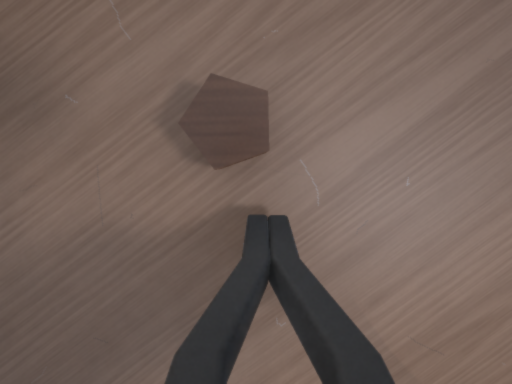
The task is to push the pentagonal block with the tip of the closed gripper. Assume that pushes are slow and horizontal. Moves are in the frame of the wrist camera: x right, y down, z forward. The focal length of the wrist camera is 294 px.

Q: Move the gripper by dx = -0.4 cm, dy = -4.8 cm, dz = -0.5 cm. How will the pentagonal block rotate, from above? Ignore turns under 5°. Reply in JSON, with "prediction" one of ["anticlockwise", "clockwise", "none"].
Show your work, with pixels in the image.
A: The push goes from [266, 228] to [259, 124].
In the image, it goes mostly up.
The center of mass is at [230, 126].
The push's line passes right of the center of mass.
Pushing up, right of the center of mass, turns it counterclockwise.
Answer: {"prediction": "anticlockwise"}

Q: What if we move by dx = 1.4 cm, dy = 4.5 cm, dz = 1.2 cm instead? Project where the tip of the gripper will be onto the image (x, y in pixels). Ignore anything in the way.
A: [293, 313]

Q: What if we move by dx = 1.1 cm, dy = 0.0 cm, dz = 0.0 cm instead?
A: [289, 228]

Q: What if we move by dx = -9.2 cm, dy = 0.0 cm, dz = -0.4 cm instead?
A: [67, 230]

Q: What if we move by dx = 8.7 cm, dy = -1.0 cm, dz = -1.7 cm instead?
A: [478, 209]

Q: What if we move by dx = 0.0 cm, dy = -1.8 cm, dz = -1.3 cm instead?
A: [268, 191]

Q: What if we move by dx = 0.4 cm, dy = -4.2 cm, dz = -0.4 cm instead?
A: [275, 137]

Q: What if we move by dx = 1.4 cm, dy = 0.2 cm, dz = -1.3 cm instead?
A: [300, 237]
